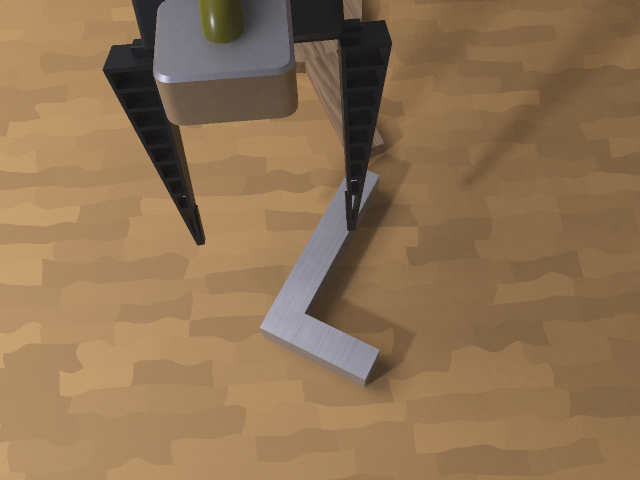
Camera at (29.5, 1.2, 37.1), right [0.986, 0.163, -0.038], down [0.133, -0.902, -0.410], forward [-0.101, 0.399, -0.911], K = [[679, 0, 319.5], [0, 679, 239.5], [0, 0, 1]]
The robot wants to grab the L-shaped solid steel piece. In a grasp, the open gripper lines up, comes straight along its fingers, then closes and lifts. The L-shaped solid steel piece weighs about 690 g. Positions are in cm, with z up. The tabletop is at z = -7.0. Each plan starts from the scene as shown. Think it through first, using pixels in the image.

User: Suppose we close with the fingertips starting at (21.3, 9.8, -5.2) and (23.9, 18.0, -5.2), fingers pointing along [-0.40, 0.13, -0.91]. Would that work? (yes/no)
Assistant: Open fingertips: (239, 374) and (302, 261)
Their height above the table: 1.8 cm
Way in: a finger hits the L-shaped solid steel piece at (309, 260).
Answer: no

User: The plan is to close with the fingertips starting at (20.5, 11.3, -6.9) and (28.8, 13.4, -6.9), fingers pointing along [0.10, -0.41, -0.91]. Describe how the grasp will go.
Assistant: Open fingertips: (236, 355) and (365, 343)
Their height above the table: 0.1 cm
Way in: a finger hits the table at (234, 352).
Answer: A finger hits the table on the way in.

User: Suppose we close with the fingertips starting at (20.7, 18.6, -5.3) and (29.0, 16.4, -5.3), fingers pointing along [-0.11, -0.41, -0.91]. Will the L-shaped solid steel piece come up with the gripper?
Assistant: Open fingertips: (258, 247) and (375, 294)
Their height above the table: 1.7 cm
Way in: clear.
The fingers overlap it by 0.7 cm from their tips.
Width at the pads: 2.1 cm
Once gripped, the pads press on it head-on.
Weight: about 690 g
Center of mass: (326, 280)
The pads can hold that.
Answer: Yes

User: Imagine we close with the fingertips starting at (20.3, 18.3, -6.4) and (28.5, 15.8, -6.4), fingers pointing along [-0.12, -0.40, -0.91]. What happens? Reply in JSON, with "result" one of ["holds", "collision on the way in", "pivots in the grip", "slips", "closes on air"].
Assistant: Open fingertips: (254, 256) and (366, 307)
Their height above the table: 0.6 cm
Way in: clear.
The fingers overlap it by 1.9 cm from their tips.
Width at the pads: 2.0 cm
Once gripped, the pads press on it head-on.
Weight: about 690 g
Center of mass: (326, 280)
The pads can hold that.
Answer: {"result": "holds"}
